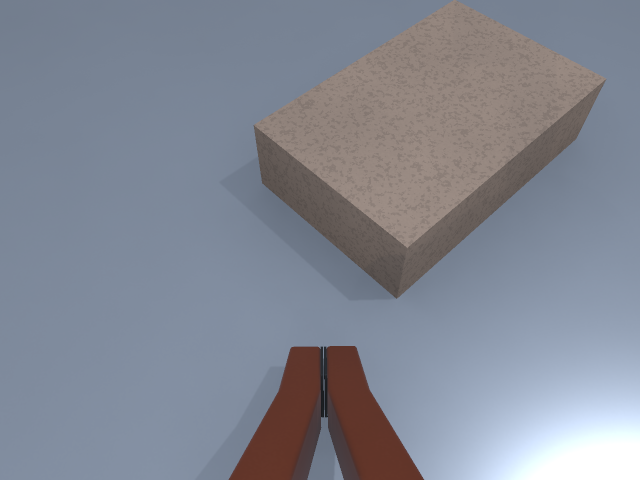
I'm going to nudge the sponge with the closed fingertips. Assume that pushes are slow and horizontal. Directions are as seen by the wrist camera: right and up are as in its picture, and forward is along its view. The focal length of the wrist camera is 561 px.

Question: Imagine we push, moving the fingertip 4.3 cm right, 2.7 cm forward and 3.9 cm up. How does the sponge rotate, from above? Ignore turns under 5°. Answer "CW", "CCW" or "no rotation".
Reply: CCW
